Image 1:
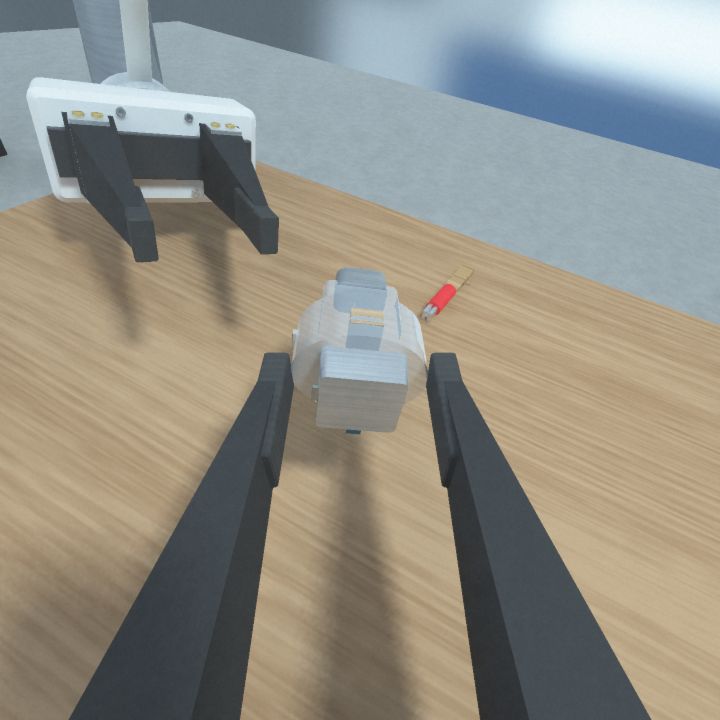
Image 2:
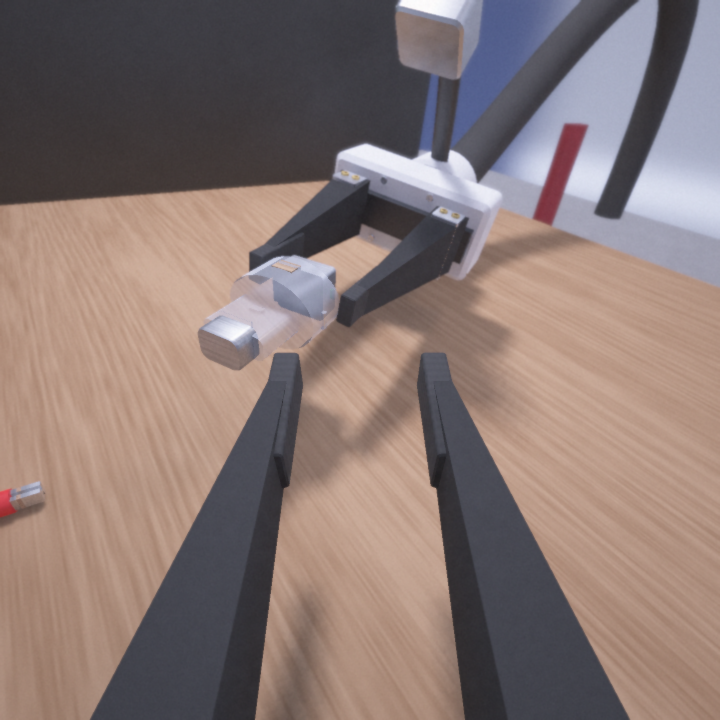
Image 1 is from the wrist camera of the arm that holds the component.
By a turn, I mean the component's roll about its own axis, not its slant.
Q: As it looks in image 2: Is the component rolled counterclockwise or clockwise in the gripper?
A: counterclockwise
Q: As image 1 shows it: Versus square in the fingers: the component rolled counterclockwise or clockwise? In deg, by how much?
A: 7.6 deg clockwise
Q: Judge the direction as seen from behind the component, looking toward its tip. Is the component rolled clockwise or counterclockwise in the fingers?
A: clockwise
